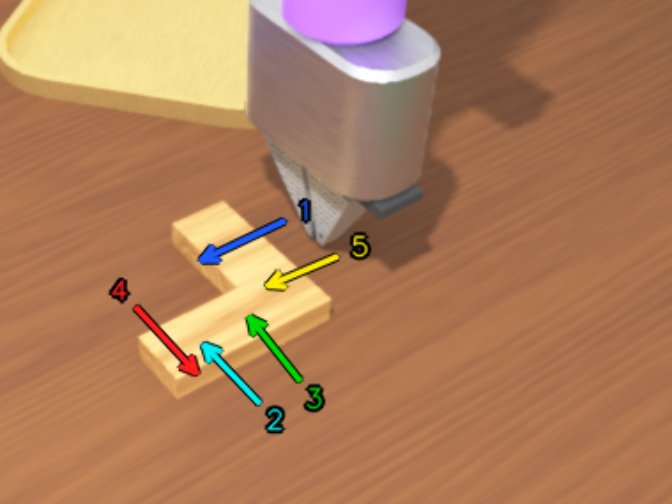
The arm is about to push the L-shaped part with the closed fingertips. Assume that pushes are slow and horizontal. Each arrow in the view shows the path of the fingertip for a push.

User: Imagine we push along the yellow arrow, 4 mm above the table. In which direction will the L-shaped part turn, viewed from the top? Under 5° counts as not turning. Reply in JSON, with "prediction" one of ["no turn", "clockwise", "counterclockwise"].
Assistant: {"prediction": "no turn"}
